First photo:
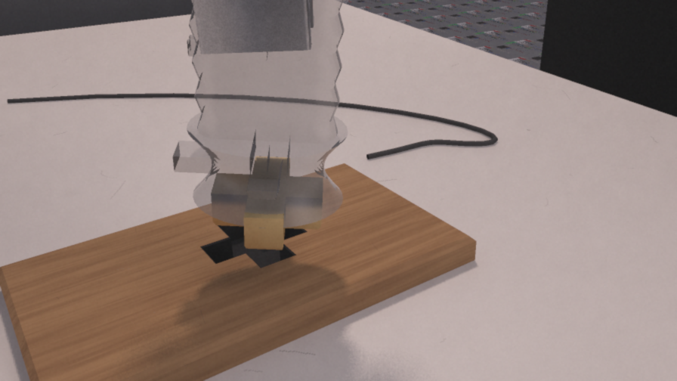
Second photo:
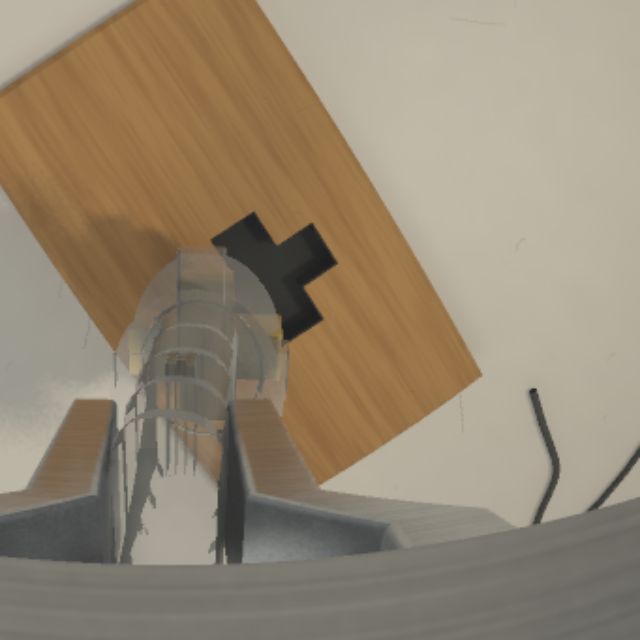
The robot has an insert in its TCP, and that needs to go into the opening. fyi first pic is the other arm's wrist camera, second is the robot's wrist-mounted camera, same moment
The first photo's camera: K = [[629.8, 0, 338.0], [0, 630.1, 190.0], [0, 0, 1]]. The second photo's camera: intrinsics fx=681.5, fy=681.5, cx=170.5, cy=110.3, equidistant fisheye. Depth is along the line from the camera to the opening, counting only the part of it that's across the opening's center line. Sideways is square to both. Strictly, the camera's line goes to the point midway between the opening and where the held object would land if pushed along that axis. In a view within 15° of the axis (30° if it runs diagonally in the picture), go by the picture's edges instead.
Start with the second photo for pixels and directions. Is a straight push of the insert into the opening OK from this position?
No. Tilt the insert's tail end 9° right, pivoting on its leading end. Turn it 33° counterclockwise, as seen from its tail end. Shift the insert 16 mm right and 1 mm toward the camera. Then push it straight in.
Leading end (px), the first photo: (268, 216)
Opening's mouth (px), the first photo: (254, 239)
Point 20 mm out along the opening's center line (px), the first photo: (248, 180)
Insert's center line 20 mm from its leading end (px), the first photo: (268, 154)
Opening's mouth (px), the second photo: (268, 280)
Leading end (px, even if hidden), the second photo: (208, 333)
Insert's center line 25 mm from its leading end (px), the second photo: (197, 391)
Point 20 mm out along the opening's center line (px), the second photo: (283, 306)
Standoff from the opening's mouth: 16 mm
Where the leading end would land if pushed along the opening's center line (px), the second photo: (204, 311)
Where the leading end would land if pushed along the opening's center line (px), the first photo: (273, 264)
